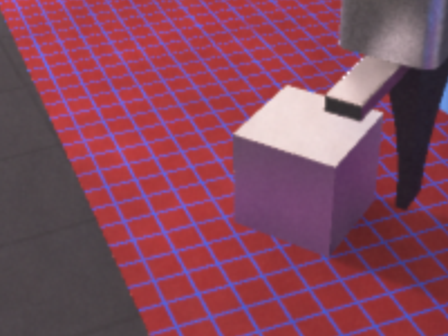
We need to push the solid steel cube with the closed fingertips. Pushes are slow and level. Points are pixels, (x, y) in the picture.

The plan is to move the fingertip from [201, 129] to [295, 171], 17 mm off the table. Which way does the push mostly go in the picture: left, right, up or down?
right

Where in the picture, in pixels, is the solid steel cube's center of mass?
[307, 168]

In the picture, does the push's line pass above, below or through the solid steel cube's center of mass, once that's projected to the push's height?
Through it

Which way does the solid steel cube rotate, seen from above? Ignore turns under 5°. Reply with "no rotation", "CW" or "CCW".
no rotation
